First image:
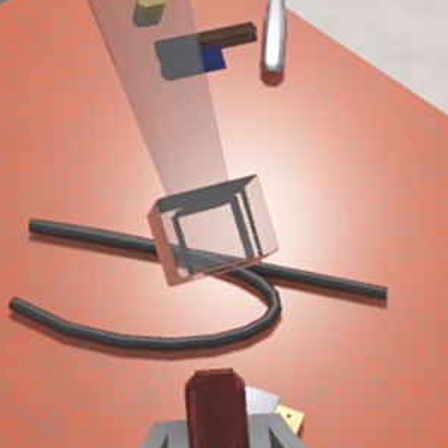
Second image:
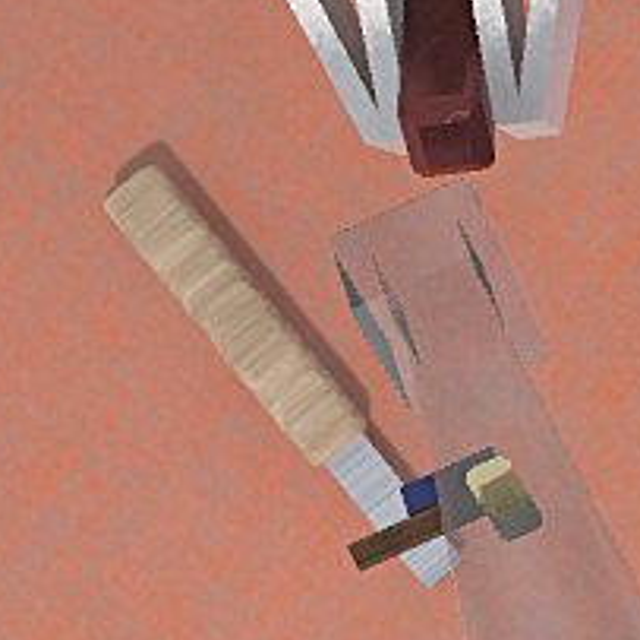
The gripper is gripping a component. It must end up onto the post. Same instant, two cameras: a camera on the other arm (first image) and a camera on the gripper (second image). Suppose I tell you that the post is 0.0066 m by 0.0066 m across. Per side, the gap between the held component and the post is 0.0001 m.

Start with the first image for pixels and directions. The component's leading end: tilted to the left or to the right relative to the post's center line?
Right
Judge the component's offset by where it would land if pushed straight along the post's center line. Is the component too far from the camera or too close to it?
Too far from the camera, by 2.7 mm.
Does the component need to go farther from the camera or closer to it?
Closer to the camera, by 2.7 mm.
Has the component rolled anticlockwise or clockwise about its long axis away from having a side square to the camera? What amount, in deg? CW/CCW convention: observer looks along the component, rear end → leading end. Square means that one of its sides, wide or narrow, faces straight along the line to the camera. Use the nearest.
Anticlockwise, 12.0°
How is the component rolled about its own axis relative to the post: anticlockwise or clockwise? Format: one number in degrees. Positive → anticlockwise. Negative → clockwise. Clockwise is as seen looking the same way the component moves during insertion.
10.9
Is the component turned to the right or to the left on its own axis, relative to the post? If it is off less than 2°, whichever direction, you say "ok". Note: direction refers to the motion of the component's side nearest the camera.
Right
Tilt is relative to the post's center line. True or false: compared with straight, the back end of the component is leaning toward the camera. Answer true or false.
false
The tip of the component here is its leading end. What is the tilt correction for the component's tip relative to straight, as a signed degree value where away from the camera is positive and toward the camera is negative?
+6.8°
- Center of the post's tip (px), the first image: (213, 371)
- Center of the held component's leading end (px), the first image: (222, 269)
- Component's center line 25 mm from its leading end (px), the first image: (155, 48)
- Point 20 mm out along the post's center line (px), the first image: (199, 184)
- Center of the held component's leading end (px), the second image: (427, 260)
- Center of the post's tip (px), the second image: (446, 145)
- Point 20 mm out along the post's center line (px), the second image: (440, 299)
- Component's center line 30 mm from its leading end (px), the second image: (528, 545)
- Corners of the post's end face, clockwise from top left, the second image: (413, 125), (466, 118), (478, 166), (426, 173)
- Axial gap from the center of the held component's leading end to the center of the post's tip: 10.8 mm
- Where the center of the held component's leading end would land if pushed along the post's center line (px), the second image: (431, 179)
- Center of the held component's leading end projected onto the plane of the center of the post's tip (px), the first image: (229, 366)
